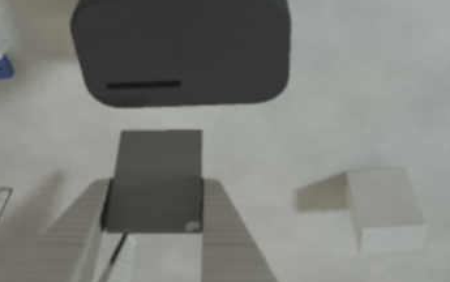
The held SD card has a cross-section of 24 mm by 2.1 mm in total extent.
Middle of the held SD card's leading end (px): [162, 131]
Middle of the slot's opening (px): [143, 85]
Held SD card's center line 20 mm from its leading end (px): [156, 190]
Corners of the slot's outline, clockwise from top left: [105, 83], [179, 80], [180, 86], [107, 89]
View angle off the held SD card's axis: 52°
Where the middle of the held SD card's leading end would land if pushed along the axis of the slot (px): [168, 82]
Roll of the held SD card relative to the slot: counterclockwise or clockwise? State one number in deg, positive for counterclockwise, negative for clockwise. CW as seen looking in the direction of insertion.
-3
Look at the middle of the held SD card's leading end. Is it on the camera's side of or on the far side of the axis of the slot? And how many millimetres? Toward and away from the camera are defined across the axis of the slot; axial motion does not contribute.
2.8 mm to the camera's side
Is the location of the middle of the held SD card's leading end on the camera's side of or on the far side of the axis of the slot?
Camera's side
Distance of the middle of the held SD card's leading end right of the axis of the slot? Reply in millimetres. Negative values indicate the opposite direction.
8.0
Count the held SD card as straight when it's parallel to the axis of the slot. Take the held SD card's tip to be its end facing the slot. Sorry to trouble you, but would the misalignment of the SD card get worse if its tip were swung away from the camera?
No
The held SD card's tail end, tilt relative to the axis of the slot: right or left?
Right
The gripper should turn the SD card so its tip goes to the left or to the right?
So the tip goes to the right.
